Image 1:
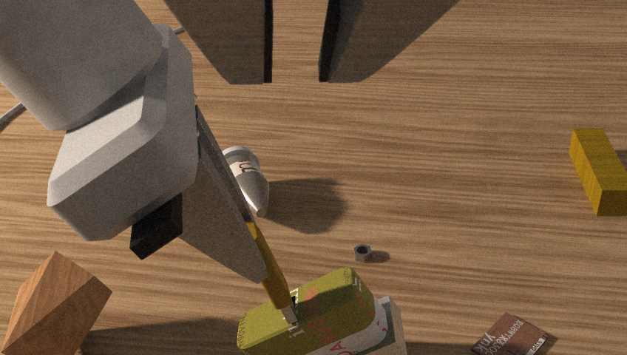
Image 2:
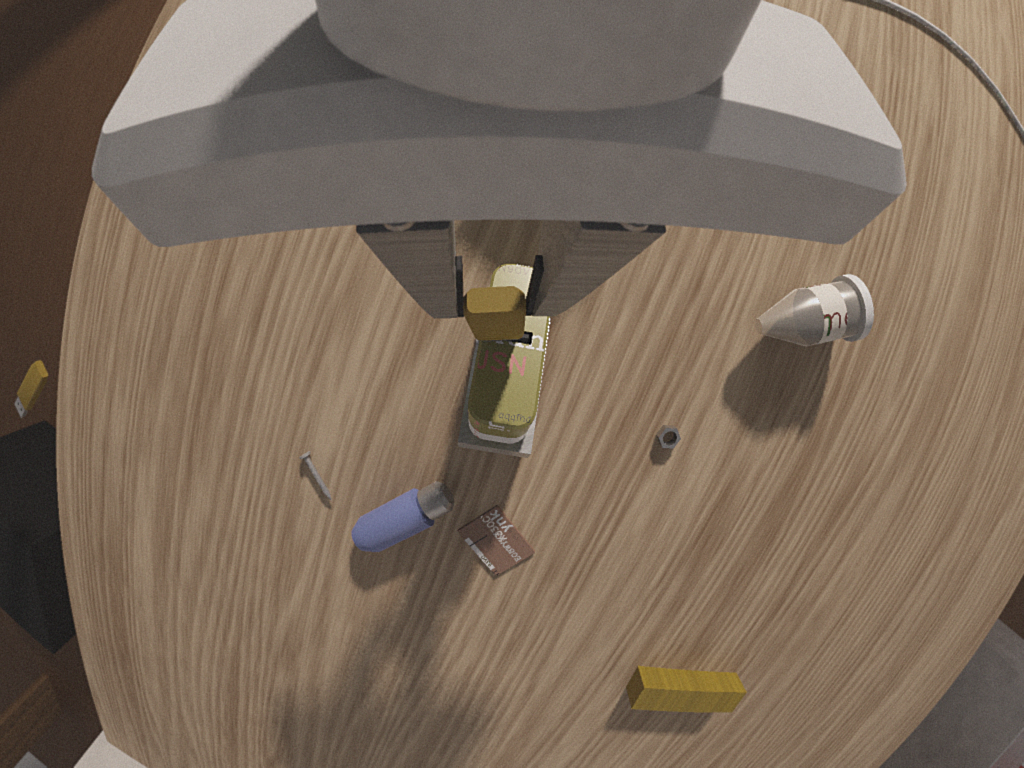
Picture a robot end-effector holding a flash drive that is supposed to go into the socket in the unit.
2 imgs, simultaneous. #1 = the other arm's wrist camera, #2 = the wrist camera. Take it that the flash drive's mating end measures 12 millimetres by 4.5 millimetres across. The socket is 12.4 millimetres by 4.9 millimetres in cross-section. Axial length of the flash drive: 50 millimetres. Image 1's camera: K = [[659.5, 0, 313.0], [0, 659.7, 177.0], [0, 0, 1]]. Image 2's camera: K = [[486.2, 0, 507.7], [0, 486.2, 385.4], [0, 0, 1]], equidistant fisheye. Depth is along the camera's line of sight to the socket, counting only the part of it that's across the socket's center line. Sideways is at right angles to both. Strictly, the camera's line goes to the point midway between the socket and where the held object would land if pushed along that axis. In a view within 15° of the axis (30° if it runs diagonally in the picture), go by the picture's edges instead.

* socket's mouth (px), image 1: (290, 307)
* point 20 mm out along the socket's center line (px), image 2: (520, 311)
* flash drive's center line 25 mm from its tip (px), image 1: (270, 274)
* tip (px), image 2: (500, 334)
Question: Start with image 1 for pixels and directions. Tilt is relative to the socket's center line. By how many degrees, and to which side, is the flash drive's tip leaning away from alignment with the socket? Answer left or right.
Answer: 10 degrees, left
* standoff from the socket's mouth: 1 mm
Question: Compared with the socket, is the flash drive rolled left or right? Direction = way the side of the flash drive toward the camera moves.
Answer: right
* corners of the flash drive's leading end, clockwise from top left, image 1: (283, 305), (292, 301), (298, 321), (288, 325)
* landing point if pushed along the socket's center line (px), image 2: (499, 335)
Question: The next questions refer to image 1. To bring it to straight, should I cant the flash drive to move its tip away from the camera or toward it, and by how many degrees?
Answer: Tip toward the camera, 9°
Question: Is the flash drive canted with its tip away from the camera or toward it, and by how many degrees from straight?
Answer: Tip away from the camera, 9°
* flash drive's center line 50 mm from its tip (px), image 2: (493, 299)
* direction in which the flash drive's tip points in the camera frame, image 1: [0.32, 0.76, 0.57]
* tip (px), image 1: (290, 313)
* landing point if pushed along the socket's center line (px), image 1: (292, 314)
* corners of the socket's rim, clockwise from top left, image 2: (498, 326), (533, 332), (531, 345), (496, 339)
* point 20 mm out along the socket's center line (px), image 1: (265, 278)
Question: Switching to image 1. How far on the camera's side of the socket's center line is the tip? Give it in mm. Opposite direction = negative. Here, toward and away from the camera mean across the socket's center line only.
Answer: 5
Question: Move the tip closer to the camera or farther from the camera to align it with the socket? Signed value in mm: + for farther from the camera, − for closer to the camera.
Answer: 5
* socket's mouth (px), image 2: (514, 335)
